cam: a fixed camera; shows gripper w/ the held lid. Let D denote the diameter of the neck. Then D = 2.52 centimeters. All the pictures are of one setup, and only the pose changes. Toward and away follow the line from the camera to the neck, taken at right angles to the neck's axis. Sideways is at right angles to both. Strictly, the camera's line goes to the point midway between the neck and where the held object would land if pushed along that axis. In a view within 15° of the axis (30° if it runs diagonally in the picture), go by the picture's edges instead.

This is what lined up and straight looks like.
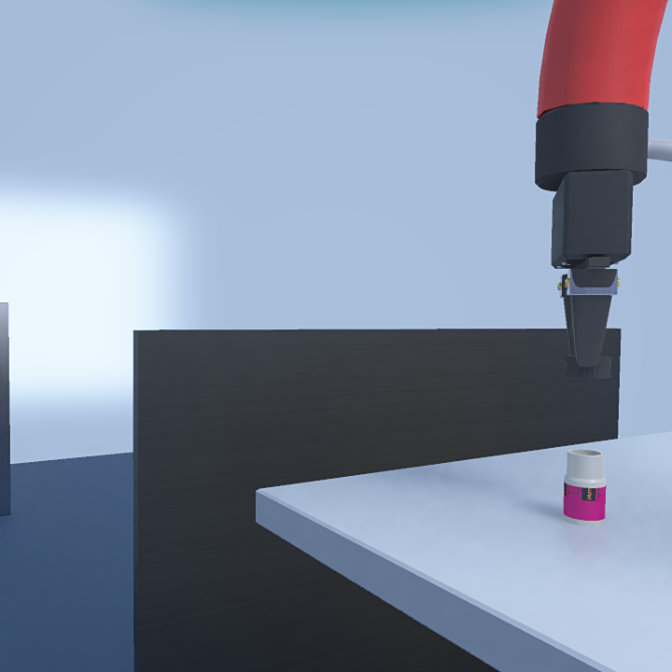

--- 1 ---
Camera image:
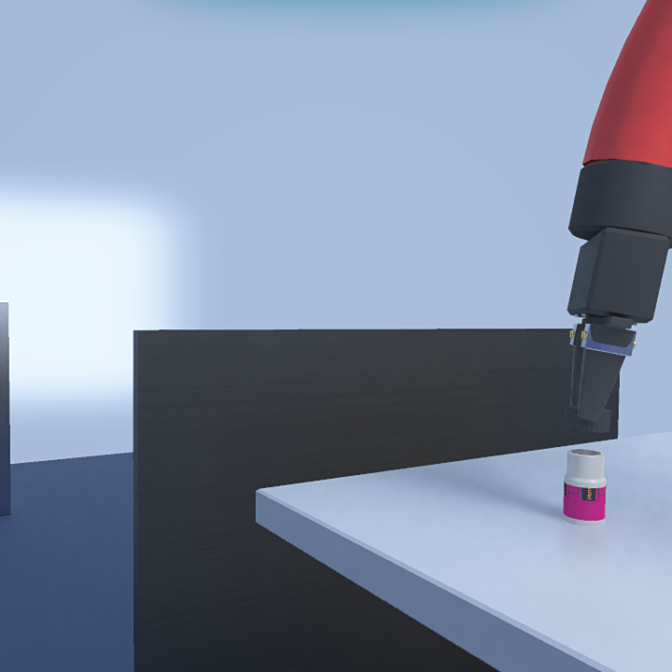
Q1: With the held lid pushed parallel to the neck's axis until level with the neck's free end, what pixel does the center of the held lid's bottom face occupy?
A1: (585, 452)

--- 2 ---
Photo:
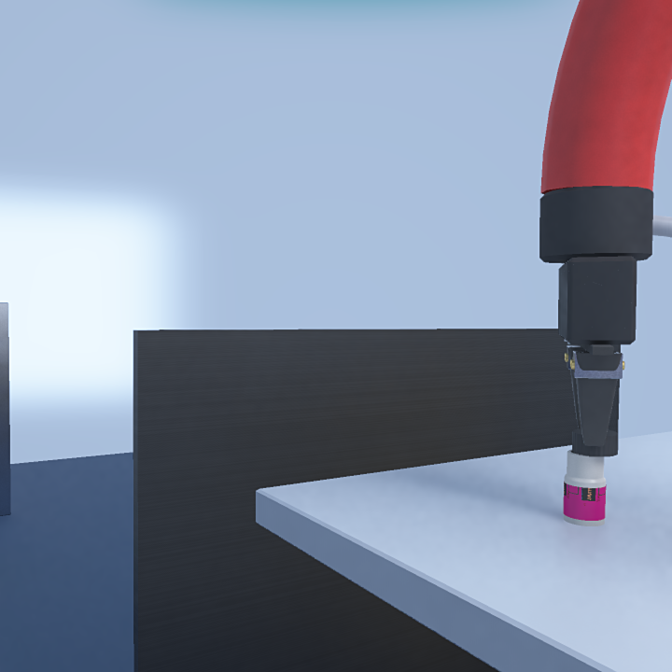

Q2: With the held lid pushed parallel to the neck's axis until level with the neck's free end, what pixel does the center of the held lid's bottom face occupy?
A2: (594, 452)

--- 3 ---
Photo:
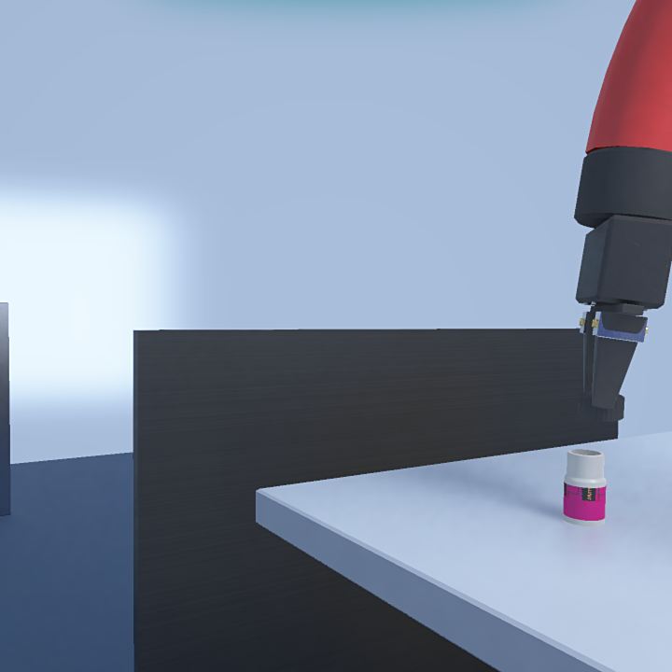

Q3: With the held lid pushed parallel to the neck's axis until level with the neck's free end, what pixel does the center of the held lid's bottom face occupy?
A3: (599, 451)

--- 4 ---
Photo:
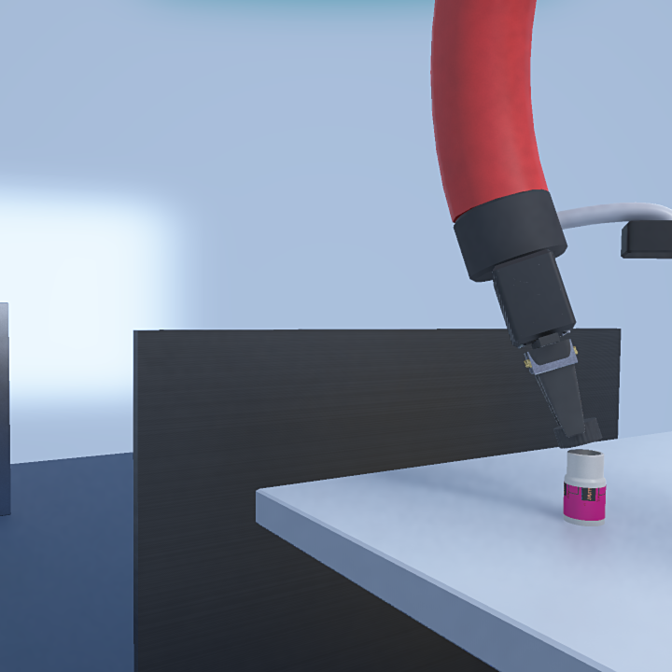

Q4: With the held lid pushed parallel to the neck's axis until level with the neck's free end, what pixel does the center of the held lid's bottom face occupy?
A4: (580, 450)

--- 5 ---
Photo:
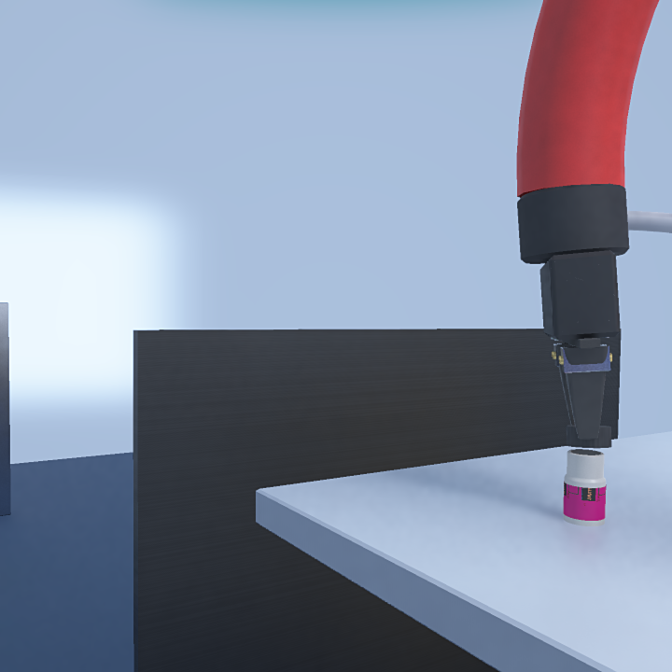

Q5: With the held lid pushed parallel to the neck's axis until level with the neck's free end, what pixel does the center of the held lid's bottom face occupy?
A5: (588, 451)
